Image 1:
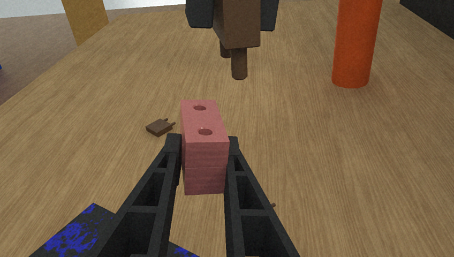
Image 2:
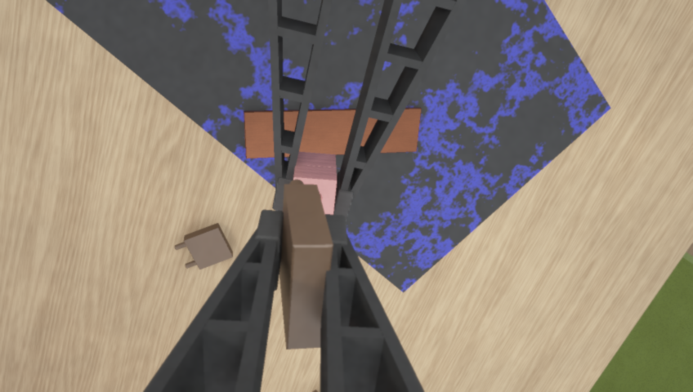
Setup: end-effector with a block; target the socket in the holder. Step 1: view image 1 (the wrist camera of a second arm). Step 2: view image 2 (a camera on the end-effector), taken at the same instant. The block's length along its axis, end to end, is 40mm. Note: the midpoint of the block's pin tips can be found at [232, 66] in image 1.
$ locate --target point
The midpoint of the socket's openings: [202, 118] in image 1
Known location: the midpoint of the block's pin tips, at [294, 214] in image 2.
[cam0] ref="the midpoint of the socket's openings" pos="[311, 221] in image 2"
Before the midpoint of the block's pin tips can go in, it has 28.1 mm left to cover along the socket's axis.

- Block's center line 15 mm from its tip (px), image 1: [230, 16]
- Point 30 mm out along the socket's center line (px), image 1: [206, 43]
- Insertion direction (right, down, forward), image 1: [-0.08, 0.87, 0.49]
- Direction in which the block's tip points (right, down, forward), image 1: [0.05, 0.86, 0.50]
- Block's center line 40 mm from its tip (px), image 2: [308, 300]
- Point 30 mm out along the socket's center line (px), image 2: [309, 269]
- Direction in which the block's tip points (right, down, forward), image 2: [-0.17, -0.48, 0.86]
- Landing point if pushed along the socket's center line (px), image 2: [298, 174]
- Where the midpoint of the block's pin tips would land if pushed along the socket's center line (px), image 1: [225, 143]

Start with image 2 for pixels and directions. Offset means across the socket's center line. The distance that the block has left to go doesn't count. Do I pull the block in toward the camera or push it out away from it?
Push it out away from the camera, 19.0 mm.

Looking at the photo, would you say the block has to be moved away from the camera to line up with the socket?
Yes

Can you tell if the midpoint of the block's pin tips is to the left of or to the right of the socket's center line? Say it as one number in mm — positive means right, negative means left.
-6.0

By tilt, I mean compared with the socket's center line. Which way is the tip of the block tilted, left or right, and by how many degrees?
Left, 8 degrees

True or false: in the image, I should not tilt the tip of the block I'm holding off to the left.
True

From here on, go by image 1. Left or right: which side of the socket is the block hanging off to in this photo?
right

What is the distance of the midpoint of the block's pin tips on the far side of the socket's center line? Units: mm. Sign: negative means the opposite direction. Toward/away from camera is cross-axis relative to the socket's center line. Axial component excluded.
-17.6
